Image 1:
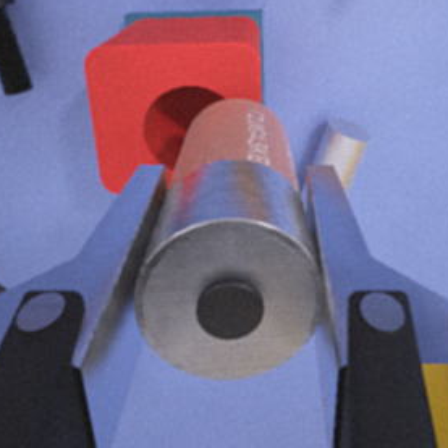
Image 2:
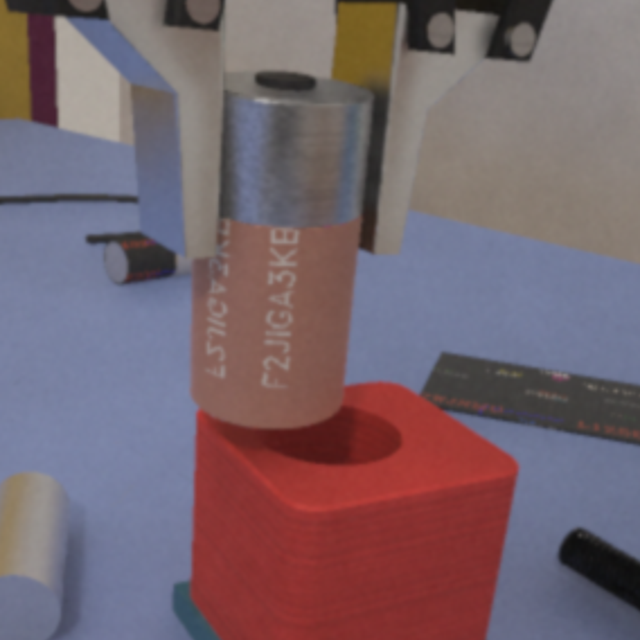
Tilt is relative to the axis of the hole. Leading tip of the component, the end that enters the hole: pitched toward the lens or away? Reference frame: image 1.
Away
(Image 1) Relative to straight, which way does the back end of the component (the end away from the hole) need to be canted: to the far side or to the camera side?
Far side
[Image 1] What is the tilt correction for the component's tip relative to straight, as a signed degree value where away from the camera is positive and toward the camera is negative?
-3°
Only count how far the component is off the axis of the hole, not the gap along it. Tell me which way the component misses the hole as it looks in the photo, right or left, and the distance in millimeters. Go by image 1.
Right, 12.4 millimeters
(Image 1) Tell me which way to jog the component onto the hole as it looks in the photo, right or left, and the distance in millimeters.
Left, 12.4 millimeters
